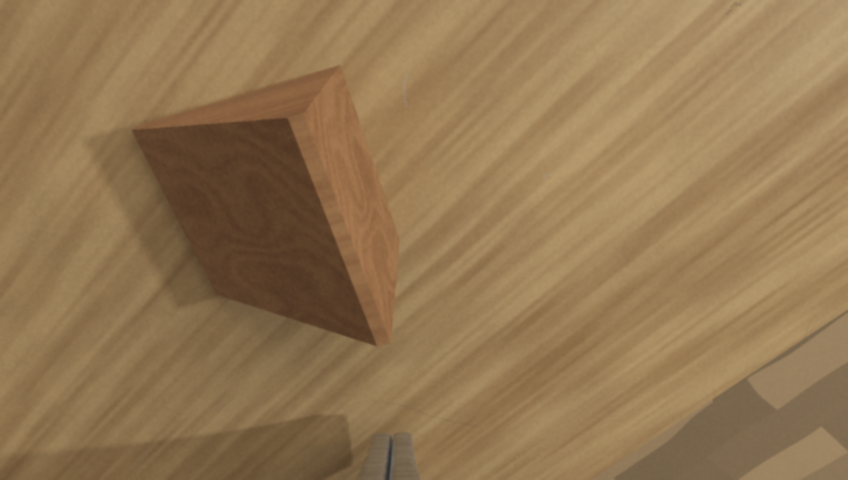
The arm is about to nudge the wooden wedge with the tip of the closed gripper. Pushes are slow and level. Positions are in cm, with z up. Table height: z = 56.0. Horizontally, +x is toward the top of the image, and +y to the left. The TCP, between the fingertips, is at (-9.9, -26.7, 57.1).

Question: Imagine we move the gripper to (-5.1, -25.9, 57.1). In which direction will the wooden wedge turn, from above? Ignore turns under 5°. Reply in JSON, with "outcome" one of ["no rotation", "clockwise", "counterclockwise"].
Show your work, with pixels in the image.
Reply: The push goes from (394, 458) to (346, 255).
In the image, it goes mostly up.
The center of mass is at (288, 202).
The push's line passes right of the center of mass.
Pushing up, right of the center of mass, turns it counterclockwise.
Answer: {"outcome": "counterclockwise"}

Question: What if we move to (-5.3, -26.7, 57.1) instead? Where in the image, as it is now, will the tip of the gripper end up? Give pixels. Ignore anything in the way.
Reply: (388, 264)
